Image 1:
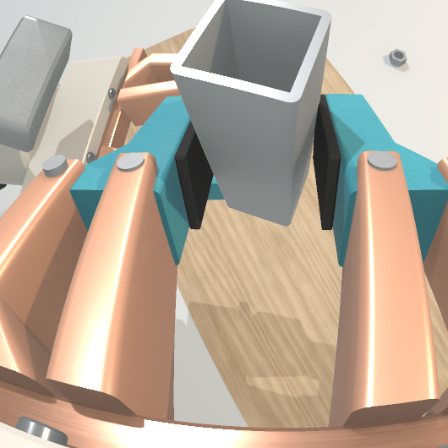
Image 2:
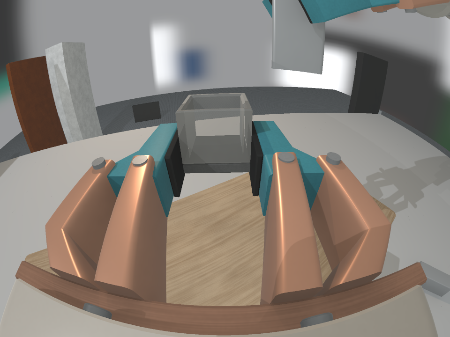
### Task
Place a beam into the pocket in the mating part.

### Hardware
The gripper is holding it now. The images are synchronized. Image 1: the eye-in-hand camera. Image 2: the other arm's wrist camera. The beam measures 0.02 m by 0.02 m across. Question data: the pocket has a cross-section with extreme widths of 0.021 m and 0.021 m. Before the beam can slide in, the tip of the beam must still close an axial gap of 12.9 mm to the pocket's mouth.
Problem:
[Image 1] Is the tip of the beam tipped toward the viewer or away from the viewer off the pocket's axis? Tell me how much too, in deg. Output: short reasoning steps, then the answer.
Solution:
Tip at [268, 186]
50 mm back along its center line: [258, 80]
If it were straight, that would be at [258, 80]
The difference has a component of 0.0 px toward the viewer
At about 4.37 px/mm, that's 0.0 / 4.37 = 0.0 mm
Its back end leans asin(0.0 / 50) = 0° that way
=> 0°

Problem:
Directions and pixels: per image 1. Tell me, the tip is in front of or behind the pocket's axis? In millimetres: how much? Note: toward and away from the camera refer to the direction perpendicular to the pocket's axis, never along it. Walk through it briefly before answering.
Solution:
Image 1: tip at [268, 186], pocket at [257, 114]
Image 2: tip at [295, 68], pocket at [215, 100]
Let g be the gap along the axis, d the offset away from image 1's camera, and s the offset to the right in image 1
s ≈ 1.0 mm
In image 1 it looks -21.8 mm out along the axis: 0.55 g + 0.83 d - 0.01 s = -21.8
In image 2 it looks 13.8 mm out along the axis: 0.97 g - 0.03 d + 0.24 s = 13.8
Solving: g = 12.9 mm, d = -34.8 mm
=> in front, 34.8 mm

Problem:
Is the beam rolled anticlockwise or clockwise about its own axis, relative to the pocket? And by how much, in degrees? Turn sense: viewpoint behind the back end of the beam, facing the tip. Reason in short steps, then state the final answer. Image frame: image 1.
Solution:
Across its tip, its midline runs from [237, 176] to [300, 196]
Matched to the pocket, that would run from [235, 184] to [301, 189]
So it's rolled about 15° clockwise
=> clockwise, 15°

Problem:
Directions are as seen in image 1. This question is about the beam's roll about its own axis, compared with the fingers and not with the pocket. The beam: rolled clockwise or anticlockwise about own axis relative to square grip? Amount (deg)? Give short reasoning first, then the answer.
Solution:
Across its tip, its midline runs from [237, 176] to [300, 196]
Square in the fingers, that would run from [235, 186] to [301, 186]
So it's rolled about 19° clockwise
=> clockwise, 19°
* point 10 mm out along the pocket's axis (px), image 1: [255, 98]
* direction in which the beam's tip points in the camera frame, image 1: [0.03, 0.40, 0.92]
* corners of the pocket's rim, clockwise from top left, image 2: [192, 95], [240, 94], [244, 107], [183, 109]
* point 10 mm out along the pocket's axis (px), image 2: [214, 75]
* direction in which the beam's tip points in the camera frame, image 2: [0.02, 0.83, 0.56]
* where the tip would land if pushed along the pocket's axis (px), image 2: [293, 97]
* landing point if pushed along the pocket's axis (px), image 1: [269, 201]
